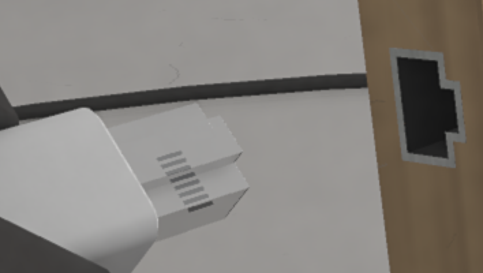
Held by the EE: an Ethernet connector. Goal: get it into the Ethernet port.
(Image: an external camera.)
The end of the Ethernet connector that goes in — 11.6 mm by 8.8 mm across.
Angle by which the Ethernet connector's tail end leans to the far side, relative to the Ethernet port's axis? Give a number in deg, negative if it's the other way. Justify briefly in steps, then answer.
If it were straight, the Ethernet connector would be seen about 53° from end-on
It's seen about 53° from end-on
Its tail end leans 53 - 53 = 0°
Answer: 0

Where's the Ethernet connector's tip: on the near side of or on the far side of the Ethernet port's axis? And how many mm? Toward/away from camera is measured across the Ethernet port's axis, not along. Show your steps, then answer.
Tip at (212, 160), Ethernet port at (422, 107)
Gap along the axis ≈ 29.6 mm
Pushed straight in, it lands at (399, 97)
Its miss has a component of 18.5 px to the far side
Scale that way ≈ 5.64 px/mm
Offset = 18.5 / 5.64 = 3.3 mm
Answer: far side, 3.3 mm

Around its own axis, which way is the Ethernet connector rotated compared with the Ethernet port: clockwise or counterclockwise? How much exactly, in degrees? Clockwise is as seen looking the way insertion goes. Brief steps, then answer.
Across its tip, its midline runs from (186, 118) to (238, 202)
Matched to the Ethernet port, that would run from (206, 109) to (218, 210)
So it's rolled about 40° counterclockwise
Answer: counterclockwise, 40°
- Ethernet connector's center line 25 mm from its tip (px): (30, 217)
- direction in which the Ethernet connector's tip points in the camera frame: [0.74, -0.20, 0.64]
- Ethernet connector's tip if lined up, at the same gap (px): (234, 171)
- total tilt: 1°
